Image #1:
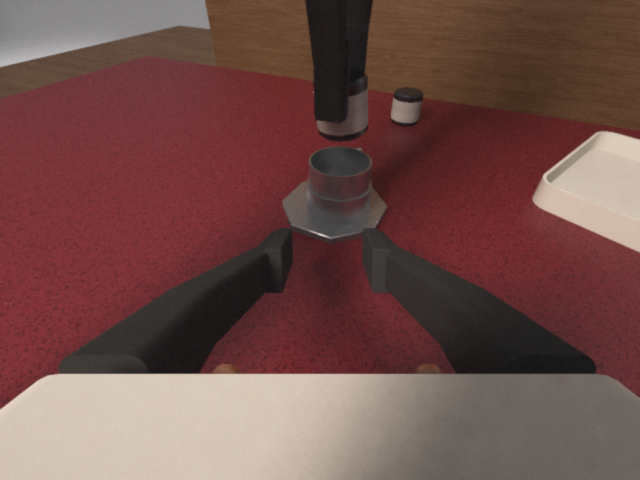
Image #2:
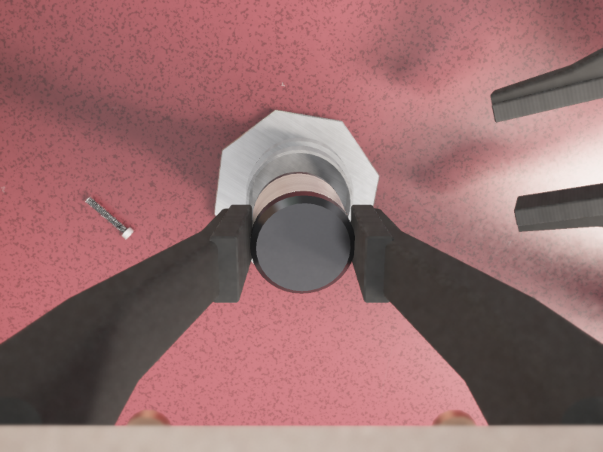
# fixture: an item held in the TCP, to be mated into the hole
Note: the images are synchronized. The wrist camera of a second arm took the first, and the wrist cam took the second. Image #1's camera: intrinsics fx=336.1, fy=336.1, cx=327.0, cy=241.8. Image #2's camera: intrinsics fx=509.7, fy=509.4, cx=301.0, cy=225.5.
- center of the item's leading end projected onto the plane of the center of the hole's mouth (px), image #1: [341, 160]
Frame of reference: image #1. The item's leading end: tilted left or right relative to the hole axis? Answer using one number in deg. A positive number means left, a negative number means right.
-6
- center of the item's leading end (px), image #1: [343, 131]
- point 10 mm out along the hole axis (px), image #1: [341, 147]
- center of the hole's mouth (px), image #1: [340, 160]
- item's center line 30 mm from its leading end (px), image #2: [302, 241]
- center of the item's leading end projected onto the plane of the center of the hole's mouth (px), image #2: [298, 202]
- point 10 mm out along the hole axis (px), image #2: [299, 209]
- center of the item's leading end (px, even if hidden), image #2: [297, 213]
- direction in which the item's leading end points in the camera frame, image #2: [-0.06, -0.33, 0.94]
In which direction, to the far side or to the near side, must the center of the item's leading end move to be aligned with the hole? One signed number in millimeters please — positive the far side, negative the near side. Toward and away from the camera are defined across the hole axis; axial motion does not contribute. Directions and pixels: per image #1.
0
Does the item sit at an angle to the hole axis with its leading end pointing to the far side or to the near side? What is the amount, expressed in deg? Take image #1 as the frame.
far side, 2°
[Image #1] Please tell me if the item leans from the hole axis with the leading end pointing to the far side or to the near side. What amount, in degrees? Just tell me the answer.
far side, 2°
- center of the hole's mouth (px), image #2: [299, 203]
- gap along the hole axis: 22 mm
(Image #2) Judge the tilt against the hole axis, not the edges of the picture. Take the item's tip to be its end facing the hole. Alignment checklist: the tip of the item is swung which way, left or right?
left
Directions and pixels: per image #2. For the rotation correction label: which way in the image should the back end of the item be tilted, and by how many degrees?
Left, 3°
